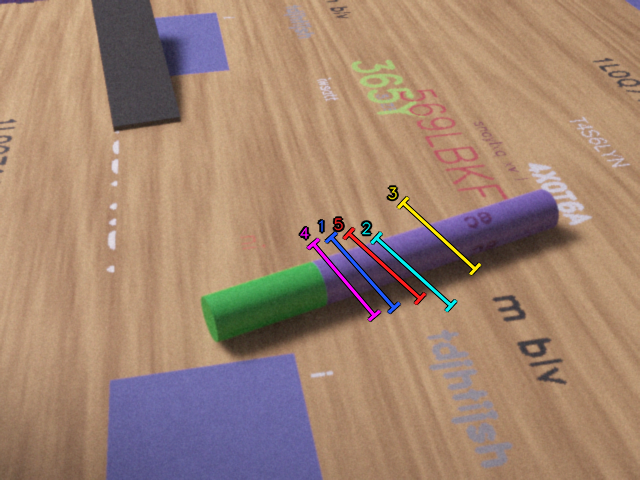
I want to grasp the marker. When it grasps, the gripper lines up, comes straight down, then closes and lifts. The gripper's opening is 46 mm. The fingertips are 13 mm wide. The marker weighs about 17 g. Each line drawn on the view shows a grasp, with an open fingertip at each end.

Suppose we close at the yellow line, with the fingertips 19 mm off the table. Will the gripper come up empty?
Yes
